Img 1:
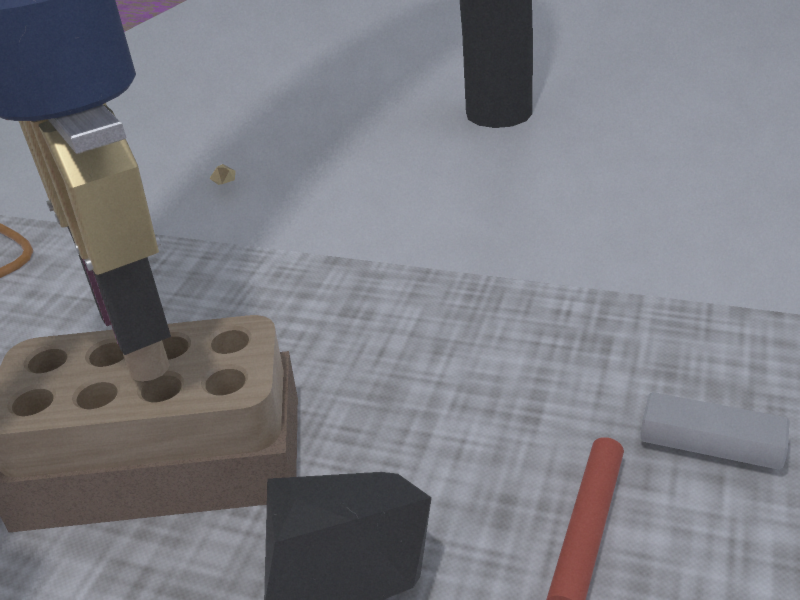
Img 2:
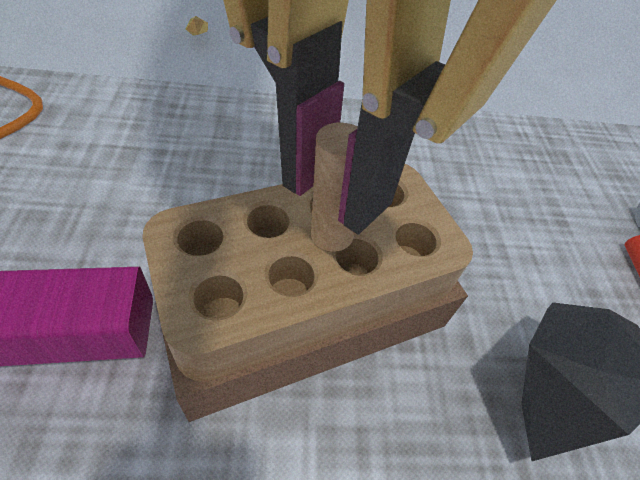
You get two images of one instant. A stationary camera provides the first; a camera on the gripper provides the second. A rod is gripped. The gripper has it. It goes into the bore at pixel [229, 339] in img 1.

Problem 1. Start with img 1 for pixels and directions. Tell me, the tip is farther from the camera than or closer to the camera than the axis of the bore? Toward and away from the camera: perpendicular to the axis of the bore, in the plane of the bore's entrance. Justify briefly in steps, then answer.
Img 1: tip at (149, 369), bore at (229, 339)
Img 2: tip at (332, 234), bore at (386, 190)
Let g be the gap along the axis, d the offset away from img 1's camera, and s the offset to the right in img 1
s ≈ -36.5 mm
In img 1 it looks -4.6 mm out along the axis: 0.8 g + 0.6 d + 0.03 s = -4.6
In img 2 it looks -14.9 mm across the axis (right is positive): -0.83 d + 0.56 s = -14.9
Solving: g = 0.6 mm, d = -6.7 mm
Final answer: Closer
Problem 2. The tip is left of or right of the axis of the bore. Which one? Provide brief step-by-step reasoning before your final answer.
Tip at (149, 369), bore at (229, 339)
Gap along the axis ≈ 0.7 mm
Pushed straight in, it lands at (150, 370)
Its miss has a component of 84.5 px left
Scale that way ≈ 2.31 px/mm
Offset = 84.5 / 2.31 = 36.6 mm
Final answer: Left
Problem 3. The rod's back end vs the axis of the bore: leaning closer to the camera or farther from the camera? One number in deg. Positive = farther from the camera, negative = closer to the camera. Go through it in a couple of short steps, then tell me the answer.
If it were straight, the rod would be seen about 52° from end-on
It's seen about 56° from end-on
Its back end leans 56 - 52 = 4° farther from the camera, so its tip points closer to the camera
Final answer: 4
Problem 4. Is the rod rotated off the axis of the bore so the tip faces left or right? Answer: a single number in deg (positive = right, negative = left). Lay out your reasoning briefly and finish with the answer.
Tip at (149, 369)
10 mm back along its center line: (143, 350)
If it were straight, that would be at (144, 351)
The difference has a component of 0.4 px left
At about 2.42 px/mm, that's 0.4 / 2.42 = 0.2 mm
Its back end leans asin(0.2 / 10) = 1° that way, so its tip points right
Final answer: 1
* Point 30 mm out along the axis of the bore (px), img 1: (216, 285)
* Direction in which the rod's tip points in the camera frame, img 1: [0.11, 0.83, 0.55]
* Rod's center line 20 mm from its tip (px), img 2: (336, 199)
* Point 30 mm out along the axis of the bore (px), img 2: (403, 137)
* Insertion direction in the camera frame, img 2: [-0.11, 0.60, 0.79]
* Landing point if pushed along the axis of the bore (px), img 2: (331, 235)
